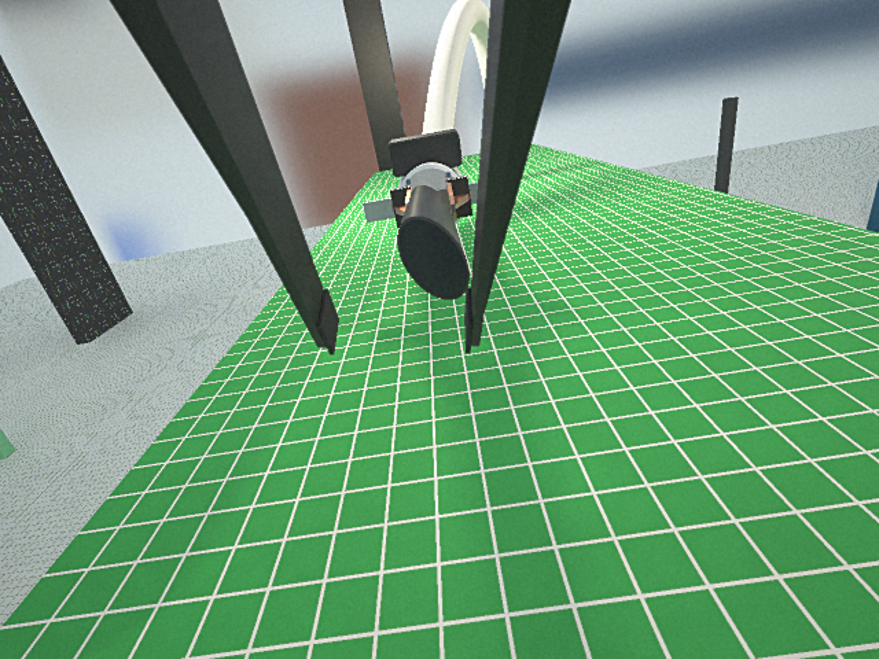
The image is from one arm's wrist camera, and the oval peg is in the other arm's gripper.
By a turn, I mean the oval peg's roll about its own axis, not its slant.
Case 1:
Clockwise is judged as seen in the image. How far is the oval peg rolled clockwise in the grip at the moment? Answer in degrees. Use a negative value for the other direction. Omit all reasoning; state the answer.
-24.7
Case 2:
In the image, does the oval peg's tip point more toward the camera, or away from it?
toward
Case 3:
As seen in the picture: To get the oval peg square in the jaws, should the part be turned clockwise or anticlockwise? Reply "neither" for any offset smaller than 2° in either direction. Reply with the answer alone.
clockwise
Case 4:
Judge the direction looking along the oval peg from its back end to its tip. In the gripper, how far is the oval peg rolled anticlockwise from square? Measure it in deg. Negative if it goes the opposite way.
-24.7
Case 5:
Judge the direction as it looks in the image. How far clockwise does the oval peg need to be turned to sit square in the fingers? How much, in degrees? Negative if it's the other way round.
24.7
